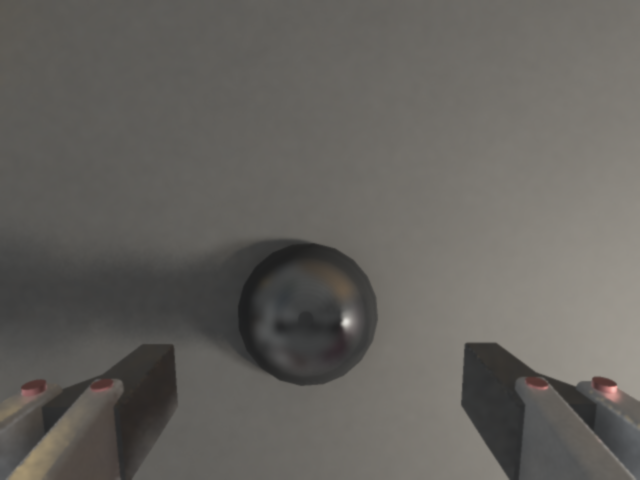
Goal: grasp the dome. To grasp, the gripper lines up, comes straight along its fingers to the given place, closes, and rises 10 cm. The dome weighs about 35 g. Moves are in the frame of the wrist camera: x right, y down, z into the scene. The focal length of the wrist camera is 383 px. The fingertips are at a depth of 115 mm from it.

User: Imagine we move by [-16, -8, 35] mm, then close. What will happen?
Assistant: It slips out of the fingers as they lift.

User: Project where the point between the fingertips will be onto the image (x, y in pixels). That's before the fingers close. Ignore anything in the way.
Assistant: [279, 323]
